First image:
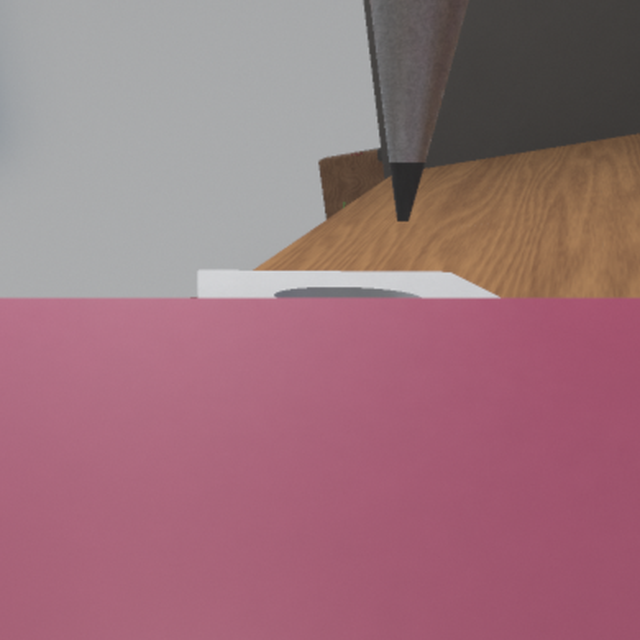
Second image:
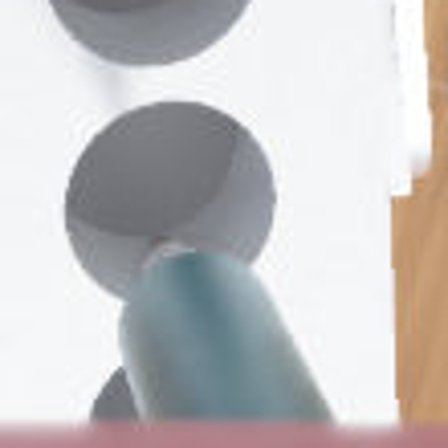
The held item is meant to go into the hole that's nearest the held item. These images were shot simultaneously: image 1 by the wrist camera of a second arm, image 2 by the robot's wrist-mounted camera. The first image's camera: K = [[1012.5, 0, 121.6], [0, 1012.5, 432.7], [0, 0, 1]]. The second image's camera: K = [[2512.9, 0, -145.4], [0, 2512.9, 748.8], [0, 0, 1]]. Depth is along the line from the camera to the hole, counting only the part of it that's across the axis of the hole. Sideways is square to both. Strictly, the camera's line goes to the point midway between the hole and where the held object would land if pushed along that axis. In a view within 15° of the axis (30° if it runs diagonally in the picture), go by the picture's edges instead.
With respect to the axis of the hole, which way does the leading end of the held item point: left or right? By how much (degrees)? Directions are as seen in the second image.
0°
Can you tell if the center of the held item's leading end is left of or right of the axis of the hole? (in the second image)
left
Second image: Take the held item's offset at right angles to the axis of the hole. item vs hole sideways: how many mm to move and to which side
2.0 mm, right
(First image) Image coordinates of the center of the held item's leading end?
(402, 221)
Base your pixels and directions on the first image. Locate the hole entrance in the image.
(375, 324)
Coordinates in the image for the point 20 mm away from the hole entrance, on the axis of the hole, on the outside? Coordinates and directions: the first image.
(388, 134)
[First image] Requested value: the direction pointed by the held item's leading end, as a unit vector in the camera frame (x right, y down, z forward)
[0.00, 0.96, 0.27]
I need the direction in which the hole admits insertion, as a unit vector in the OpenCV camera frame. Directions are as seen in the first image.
[0.00, 0.96, 0.27]
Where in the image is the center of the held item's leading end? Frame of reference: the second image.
(160, 242)
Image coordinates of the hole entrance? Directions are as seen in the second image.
(169, 206)
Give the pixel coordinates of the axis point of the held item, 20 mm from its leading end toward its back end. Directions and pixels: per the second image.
(190, 313)
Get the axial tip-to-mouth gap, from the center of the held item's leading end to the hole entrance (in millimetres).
11.2 mm
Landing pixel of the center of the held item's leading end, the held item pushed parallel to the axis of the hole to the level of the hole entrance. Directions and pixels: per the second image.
(145, 208)
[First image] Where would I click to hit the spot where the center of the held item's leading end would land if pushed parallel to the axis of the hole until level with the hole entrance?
(395, 325)
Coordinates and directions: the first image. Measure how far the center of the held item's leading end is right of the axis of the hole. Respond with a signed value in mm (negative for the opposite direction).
+2.1
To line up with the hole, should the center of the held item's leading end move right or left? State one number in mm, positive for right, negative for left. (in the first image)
-2.1
